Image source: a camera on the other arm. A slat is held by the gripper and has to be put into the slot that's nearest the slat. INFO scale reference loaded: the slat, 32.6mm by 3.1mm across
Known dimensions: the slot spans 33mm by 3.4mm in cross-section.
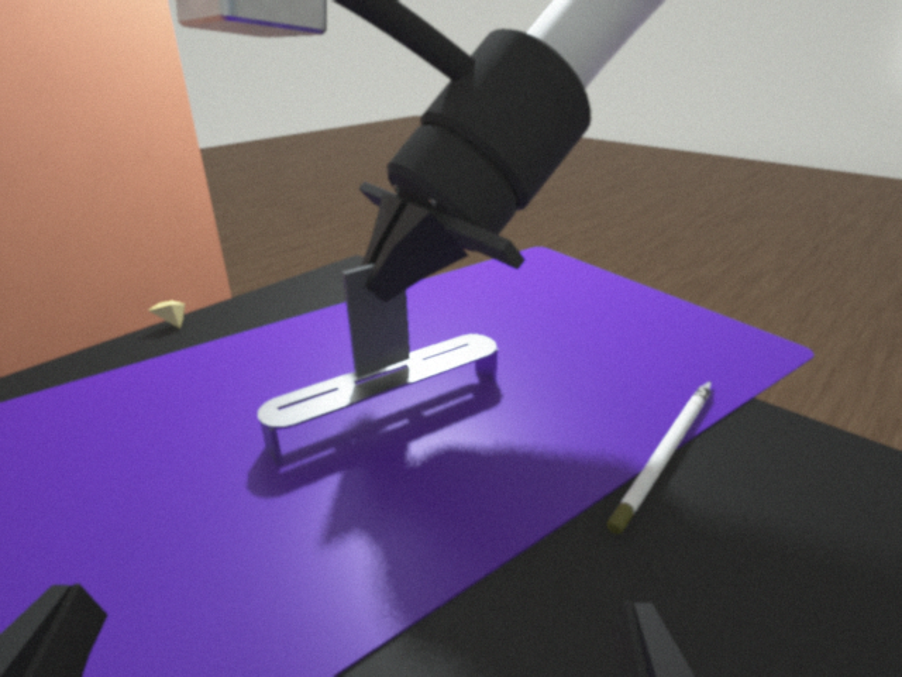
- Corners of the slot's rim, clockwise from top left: [352, 381], [406, 363], [409, 366], [355, 384]

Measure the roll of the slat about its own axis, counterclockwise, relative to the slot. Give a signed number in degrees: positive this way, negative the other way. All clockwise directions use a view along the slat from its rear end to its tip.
0
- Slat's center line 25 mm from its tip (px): [379, 328]
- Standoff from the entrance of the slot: 3 mm

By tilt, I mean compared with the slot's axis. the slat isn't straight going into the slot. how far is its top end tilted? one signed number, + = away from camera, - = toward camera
-2°

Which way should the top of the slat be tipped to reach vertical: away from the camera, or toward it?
away
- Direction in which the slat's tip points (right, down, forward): [0.01, 0.84, 0.54]
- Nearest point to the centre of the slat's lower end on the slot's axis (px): [381, 368]
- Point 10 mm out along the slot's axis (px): [380, 357]
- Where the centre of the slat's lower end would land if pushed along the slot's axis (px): [383, 372]
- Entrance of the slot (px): [381, 373]
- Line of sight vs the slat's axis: 56°
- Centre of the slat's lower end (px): [383, 367]

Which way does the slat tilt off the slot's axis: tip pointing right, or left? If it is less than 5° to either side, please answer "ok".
ok
